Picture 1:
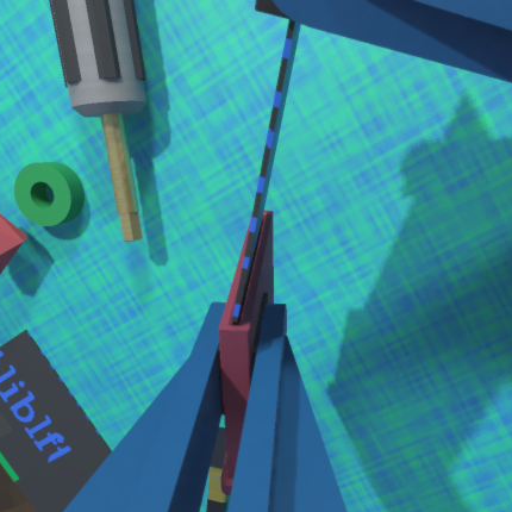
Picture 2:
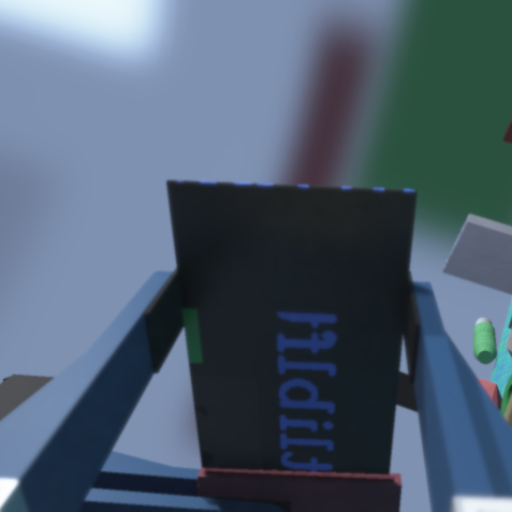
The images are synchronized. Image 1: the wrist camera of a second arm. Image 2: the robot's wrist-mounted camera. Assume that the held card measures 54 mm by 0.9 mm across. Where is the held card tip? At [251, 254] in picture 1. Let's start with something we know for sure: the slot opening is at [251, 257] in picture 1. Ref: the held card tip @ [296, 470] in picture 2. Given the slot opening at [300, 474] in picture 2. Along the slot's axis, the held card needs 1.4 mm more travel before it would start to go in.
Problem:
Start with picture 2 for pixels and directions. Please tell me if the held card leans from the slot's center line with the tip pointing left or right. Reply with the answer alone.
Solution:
Right
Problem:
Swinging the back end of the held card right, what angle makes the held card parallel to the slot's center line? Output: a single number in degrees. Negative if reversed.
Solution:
2
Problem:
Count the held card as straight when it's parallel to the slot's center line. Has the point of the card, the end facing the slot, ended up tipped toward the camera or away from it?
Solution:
Away from it
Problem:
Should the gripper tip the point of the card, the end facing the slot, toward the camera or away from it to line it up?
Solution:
Toward the camera
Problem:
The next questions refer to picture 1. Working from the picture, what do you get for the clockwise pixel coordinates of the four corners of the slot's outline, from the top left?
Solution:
[259, 214], [264, 214], [239, 321], [231, 321]
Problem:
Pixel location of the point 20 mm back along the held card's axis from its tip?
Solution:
[268, 165]
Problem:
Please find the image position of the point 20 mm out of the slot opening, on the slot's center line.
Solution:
[248, 167]
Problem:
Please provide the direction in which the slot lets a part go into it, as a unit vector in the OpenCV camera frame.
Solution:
[-0.03, 0.88, 0.47]
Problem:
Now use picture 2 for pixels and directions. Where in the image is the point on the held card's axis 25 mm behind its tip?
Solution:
[295, 403]
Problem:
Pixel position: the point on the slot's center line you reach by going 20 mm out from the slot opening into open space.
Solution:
[302, 413]
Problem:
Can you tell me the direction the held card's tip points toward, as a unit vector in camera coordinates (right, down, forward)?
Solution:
[-0.04, 0.90, 0.43]
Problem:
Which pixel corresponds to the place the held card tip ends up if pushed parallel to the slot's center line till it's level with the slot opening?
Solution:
[295, 474]
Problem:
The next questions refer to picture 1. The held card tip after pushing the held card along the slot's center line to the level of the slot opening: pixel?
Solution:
[251, 260]
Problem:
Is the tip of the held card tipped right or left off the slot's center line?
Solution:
Left
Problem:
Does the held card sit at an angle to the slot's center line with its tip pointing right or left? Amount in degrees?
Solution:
11 degrees left
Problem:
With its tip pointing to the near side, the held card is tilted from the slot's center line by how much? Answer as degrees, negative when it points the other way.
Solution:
-2
